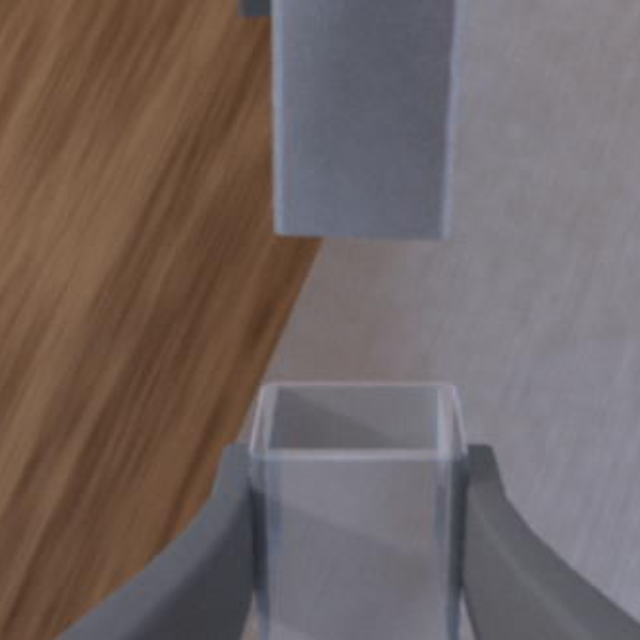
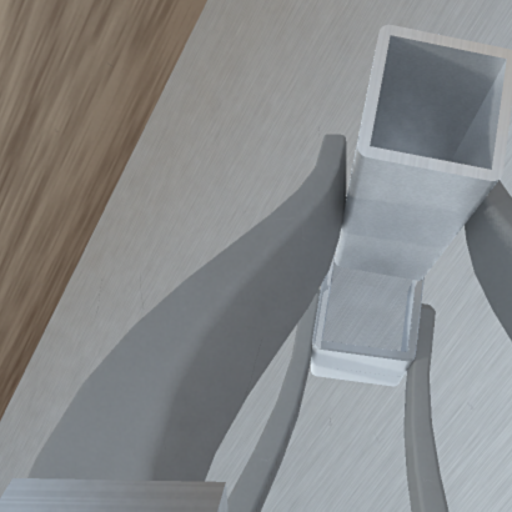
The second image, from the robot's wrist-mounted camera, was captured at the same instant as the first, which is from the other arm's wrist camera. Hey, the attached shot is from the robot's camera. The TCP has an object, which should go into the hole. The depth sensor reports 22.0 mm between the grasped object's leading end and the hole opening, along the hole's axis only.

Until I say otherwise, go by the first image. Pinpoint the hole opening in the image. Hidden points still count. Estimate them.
(358, 416)
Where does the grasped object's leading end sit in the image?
(363, 209)
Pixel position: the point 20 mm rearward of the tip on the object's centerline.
(367, 34)
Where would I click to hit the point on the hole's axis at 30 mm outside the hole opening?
(358, 159)
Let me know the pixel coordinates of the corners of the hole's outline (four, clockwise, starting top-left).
(277, 386), (439, 386), (448, 449), (267, 449)
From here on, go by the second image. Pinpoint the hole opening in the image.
(370, 304)
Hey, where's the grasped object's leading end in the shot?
(386, 229)
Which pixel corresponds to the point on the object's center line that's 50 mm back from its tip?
(416, 159)
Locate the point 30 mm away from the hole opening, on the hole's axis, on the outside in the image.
(380, 267)
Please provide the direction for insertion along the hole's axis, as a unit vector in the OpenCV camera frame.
[-0.13, 0.39, 0.91]
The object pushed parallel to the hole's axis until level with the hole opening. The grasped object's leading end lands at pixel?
(378, 259)
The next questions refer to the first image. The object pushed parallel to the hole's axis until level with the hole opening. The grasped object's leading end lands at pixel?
(362, 383)
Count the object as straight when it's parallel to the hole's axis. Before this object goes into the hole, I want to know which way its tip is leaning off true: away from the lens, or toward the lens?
Away from the lens
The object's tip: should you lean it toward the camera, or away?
toward
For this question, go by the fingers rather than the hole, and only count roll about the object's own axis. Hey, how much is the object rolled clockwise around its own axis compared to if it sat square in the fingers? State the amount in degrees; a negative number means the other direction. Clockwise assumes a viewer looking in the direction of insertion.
8
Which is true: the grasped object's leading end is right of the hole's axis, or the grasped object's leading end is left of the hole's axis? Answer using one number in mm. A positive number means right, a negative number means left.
0.5
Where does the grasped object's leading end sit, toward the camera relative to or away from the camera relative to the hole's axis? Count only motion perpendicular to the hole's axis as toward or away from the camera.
Away
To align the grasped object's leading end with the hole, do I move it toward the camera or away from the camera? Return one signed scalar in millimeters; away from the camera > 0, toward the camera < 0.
-11.3
